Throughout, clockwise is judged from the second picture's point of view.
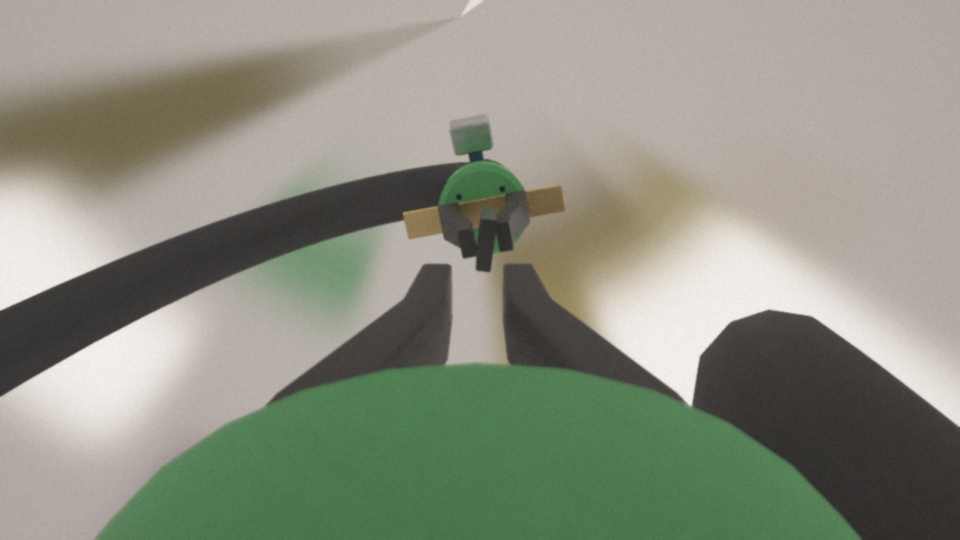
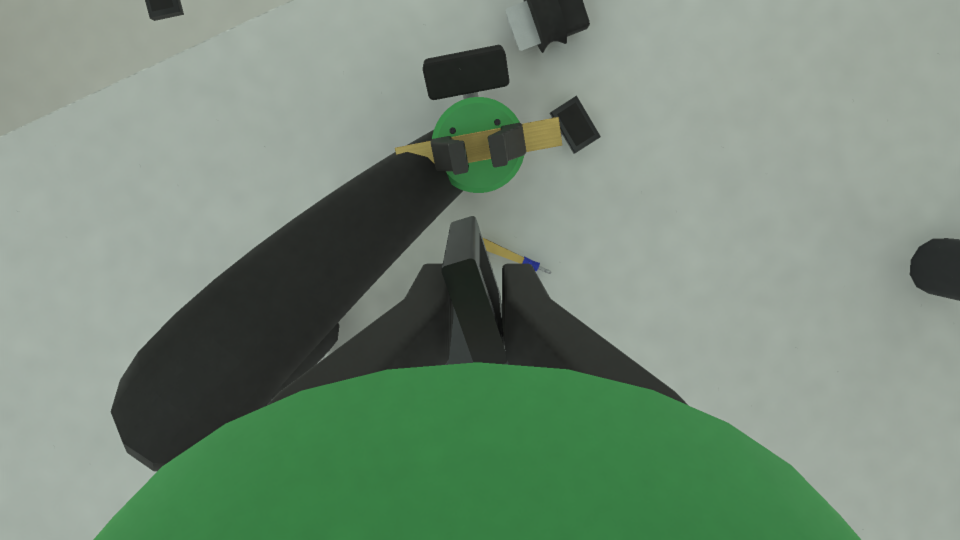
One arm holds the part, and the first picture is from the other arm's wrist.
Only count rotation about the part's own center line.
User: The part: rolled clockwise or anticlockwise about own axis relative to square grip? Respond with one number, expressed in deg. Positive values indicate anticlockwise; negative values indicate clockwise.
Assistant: +17.4

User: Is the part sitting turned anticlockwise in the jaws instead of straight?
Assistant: yes
